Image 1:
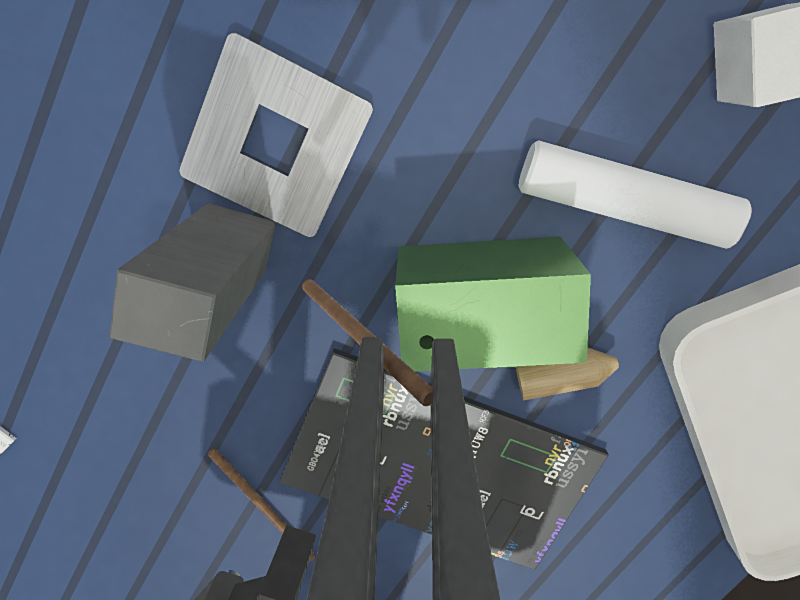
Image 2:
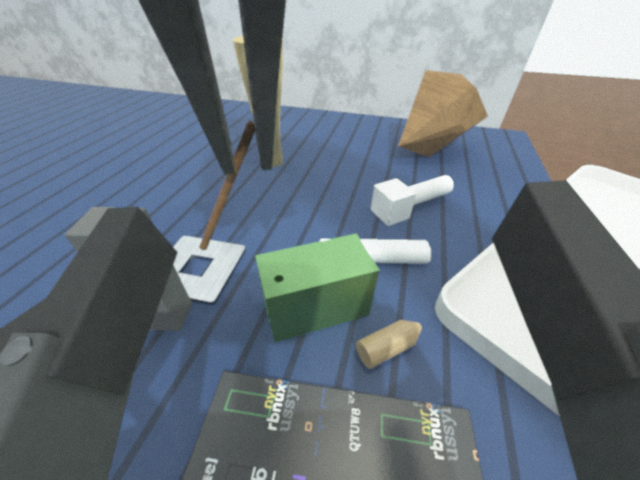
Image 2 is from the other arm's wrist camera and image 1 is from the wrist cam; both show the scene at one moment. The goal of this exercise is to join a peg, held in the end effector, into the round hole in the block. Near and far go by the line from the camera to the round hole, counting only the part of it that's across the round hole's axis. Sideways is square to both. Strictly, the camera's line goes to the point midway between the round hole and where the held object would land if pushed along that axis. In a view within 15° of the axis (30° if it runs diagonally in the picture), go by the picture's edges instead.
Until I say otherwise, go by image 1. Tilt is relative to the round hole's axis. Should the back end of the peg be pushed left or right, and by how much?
Left, 29°
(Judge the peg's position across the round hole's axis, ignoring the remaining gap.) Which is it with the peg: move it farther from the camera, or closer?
Move it farther from the camera, 15.7 mm.
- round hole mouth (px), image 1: x=427, y=342
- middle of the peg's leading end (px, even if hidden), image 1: x=308, y=285
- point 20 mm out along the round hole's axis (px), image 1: x=428, y=372
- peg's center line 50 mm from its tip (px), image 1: x=385, y=357
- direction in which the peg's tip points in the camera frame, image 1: [-0.47, -0.35, 0.81]
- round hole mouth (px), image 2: x=278, y=278
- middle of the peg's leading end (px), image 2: x=202, y=248
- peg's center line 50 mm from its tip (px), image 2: x=235, y=166
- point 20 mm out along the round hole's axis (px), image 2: x=275, y=250
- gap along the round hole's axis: 8.2 mm
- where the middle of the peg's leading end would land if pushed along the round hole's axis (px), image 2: x=206, y=259
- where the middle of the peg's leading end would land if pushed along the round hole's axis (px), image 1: x=312, y=275
